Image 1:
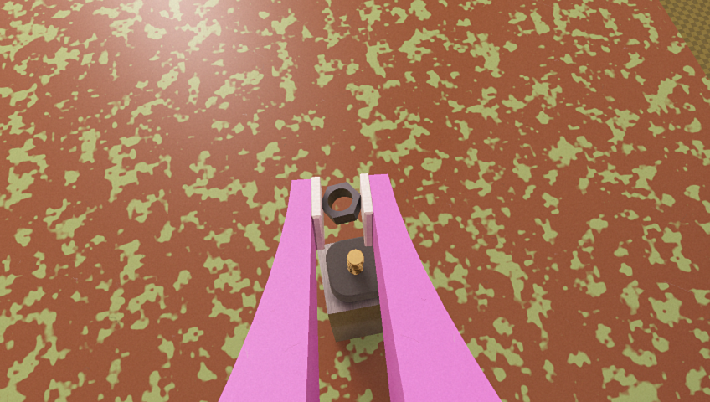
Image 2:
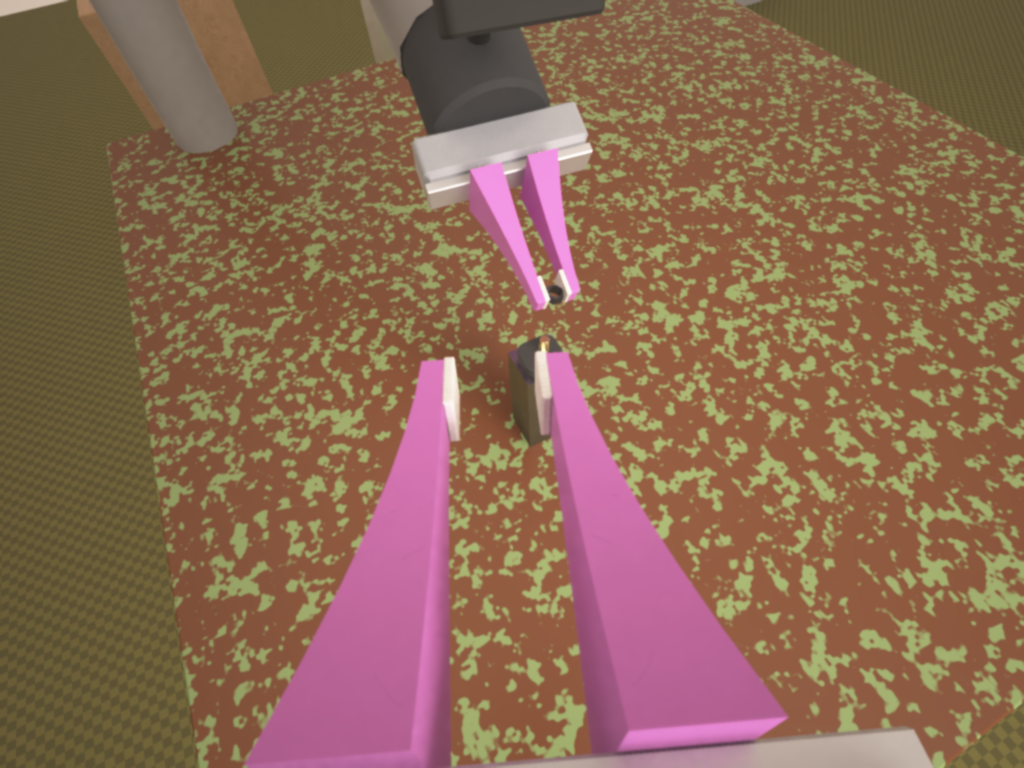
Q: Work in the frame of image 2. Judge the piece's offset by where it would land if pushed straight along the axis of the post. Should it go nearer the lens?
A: Yes
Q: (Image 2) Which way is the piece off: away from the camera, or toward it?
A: away
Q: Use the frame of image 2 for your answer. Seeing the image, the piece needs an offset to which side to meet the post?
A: The left
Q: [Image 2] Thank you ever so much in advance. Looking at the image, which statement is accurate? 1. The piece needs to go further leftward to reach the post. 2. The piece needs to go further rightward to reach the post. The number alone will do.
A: 1
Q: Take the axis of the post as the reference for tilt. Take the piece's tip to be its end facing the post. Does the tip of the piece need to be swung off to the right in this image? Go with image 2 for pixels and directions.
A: Yes.
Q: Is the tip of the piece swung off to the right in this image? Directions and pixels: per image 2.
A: No.
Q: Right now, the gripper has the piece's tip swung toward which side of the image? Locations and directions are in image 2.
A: Left
